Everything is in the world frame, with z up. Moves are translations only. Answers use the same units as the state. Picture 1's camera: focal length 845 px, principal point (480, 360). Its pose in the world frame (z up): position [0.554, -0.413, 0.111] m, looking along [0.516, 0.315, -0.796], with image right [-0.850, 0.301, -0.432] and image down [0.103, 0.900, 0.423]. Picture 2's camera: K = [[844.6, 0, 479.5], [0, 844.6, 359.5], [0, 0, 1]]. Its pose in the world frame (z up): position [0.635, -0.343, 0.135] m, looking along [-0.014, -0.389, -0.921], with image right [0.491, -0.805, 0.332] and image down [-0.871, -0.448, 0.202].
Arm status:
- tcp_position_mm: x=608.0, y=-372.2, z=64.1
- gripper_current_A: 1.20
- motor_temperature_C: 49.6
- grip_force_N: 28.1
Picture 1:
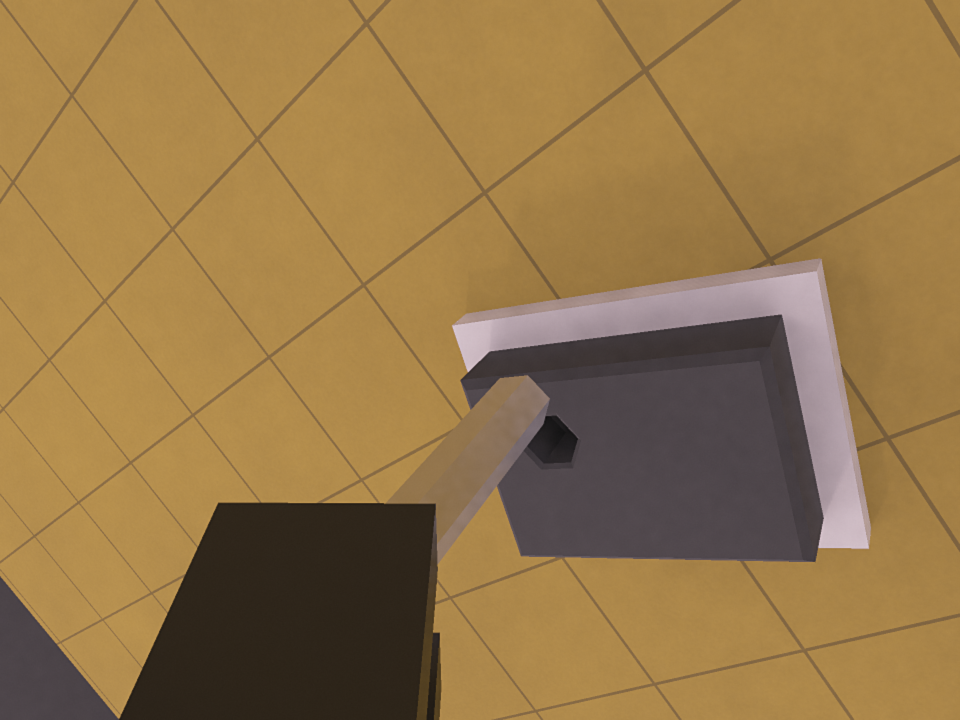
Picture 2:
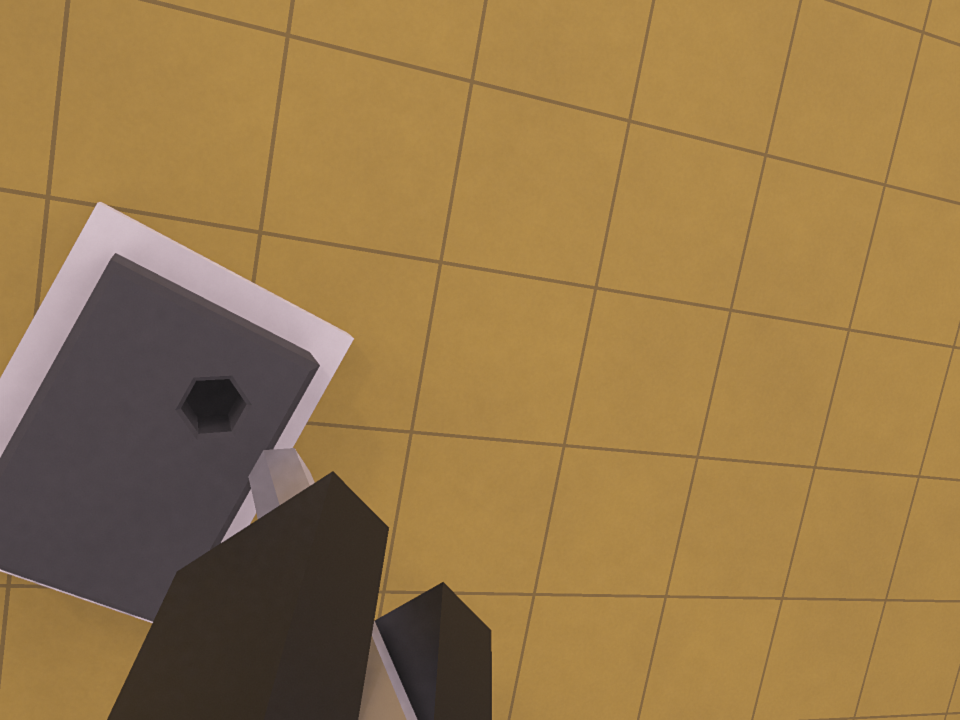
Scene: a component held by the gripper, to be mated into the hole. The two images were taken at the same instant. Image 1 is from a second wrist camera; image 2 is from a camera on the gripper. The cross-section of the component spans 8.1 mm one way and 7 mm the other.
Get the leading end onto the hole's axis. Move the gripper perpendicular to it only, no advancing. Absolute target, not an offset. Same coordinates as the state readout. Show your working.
Now at x=608.0, y=-372.2, z=64.1
Move by x=2.8, y=10.6, z=0.0
x: 608.0 + 2.8 = 610.8
y: -372.2 + 10.6 = -361.6
z: 64.1 + 0.0 = 64.1
Answer: x=610.8, y=-361.6, z=64.1
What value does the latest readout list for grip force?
28.1 N
